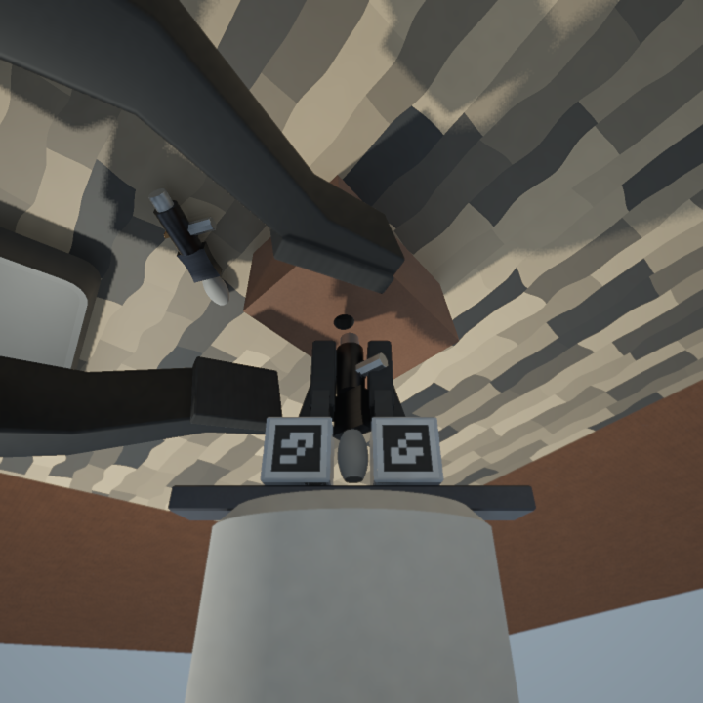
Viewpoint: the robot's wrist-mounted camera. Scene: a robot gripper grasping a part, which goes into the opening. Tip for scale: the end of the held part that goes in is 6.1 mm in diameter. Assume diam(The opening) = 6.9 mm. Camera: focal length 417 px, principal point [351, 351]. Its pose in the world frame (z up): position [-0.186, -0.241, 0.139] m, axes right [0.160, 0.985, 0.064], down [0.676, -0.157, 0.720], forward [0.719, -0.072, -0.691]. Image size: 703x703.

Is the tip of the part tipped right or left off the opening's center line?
right

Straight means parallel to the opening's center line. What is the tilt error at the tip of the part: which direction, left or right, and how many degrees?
Right, 2.5°

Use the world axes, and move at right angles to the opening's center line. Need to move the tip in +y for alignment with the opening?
no

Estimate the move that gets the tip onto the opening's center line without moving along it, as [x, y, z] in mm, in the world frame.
[0.1, -1.4, 0.0]

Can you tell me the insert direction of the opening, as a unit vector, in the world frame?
[0.00, 0.00, -1.00]

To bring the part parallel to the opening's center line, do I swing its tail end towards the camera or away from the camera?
towards

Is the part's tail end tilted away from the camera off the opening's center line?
yes

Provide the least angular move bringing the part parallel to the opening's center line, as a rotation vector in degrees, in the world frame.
[-3, -5, 0]
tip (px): [349, 338]
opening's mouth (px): [344, 322]
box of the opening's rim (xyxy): [333, 314, 354, 329]
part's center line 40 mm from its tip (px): [352, 453]
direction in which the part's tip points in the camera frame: [-0.02, -0.78, 0.62]
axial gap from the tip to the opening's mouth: 8.3 mm
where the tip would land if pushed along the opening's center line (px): [348, 321]
